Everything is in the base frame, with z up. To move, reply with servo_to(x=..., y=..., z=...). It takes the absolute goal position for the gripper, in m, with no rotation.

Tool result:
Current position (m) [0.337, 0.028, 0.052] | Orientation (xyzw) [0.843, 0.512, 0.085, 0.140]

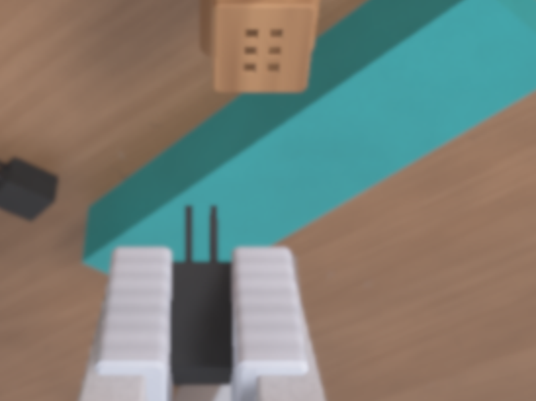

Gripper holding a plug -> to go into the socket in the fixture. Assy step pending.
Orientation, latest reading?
[0.843, 0.512, 0.085, 0.140]
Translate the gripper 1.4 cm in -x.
servo_to(x=0.323, y=0.028, z=0.052)
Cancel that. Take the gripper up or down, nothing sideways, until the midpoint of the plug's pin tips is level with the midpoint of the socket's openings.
servo_to(x=0.337, y=0.028, z=0.035)
